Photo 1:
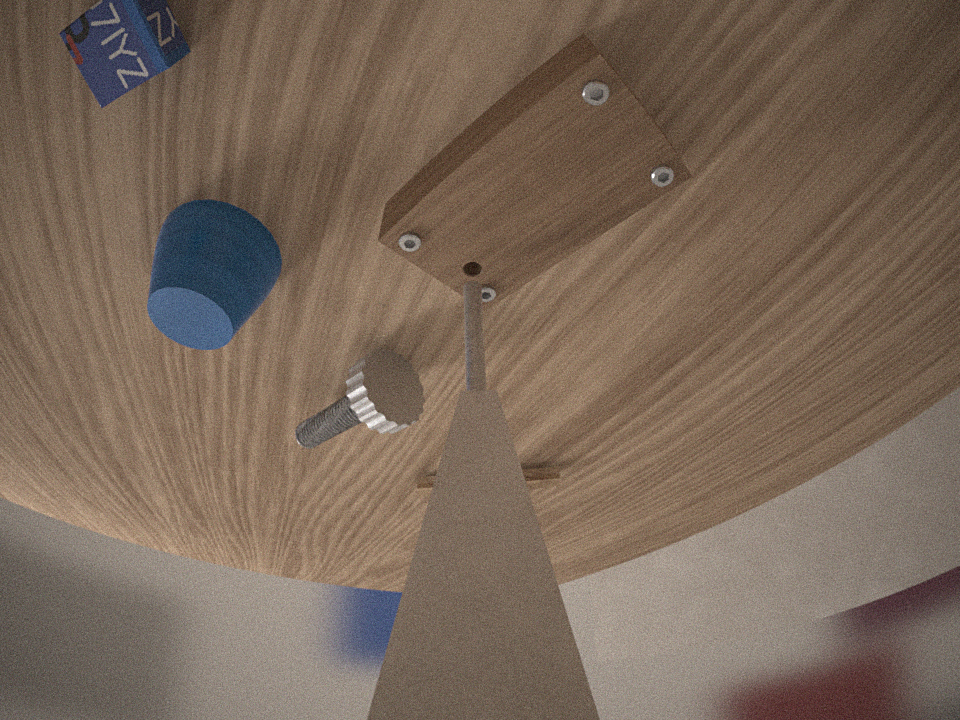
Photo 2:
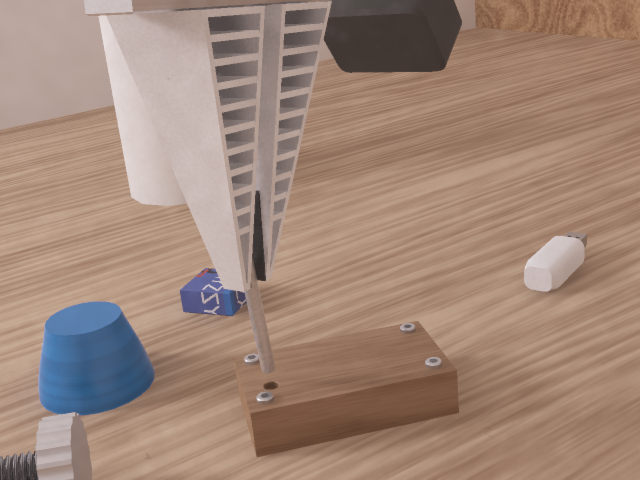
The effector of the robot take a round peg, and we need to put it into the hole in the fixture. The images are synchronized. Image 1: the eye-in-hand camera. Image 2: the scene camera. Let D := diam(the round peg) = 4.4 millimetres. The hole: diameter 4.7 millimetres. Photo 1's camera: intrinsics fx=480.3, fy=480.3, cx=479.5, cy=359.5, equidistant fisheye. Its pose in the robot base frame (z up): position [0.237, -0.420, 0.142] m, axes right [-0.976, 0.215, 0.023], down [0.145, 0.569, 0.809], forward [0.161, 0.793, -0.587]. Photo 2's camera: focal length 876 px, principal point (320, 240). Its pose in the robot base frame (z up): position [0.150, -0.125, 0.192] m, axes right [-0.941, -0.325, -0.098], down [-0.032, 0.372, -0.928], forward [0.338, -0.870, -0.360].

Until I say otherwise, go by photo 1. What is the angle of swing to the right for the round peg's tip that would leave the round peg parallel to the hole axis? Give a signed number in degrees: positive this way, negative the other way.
1
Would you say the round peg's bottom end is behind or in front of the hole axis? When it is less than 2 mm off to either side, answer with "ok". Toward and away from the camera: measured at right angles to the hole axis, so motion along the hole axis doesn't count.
ok
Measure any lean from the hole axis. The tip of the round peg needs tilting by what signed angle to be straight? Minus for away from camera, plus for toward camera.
-7°
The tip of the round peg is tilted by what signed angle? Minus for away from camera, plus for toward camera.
+7°
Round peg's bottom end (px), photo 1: (472, 285)
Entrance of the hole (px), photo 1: (472, 269)
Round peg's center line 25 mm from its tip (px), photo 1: (475, 378)
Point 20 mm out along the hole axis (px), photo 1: (473, 331)
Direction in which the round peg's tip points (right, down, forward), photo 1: [-0.04, -0.87, 0.49]
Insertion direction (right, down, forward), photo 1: [-0.02, -0.81, 0.59]
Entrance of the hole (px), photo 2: (271, 385)
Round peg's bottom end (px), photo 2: (268, 369)
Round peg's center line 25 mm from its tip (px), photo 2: (254, 300)
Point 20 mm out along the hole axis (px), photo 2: (263, 327)
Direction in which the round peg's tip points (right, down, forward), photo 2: [0.15, 0.88, 0.45]
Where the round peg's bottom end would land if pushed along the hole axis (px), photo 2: (270, 385)
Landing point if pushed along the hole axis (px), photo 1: (472, 269)
